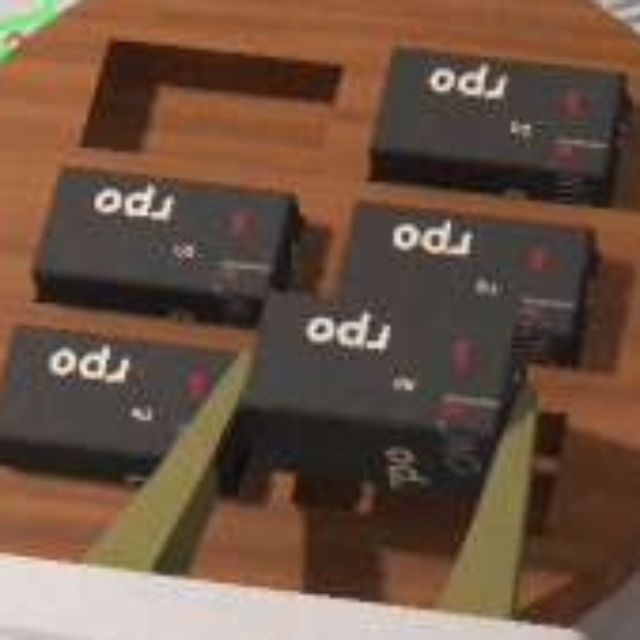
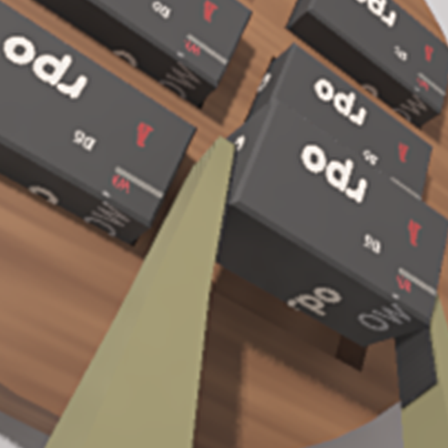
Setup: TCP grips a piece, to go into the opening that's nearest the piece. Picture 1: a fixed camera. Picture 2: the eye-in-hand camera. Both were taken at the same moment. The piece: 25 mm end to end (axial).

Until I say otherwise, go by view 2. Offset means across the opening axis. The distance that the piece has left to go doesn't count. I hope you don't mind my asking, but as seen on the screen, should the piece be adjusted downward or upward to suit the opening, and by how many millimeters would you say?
Downward, 5.7 mm
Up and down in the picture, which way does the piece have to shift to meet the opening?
Down
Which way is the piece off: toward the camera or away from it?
Toward the camera, 4.3 mm.
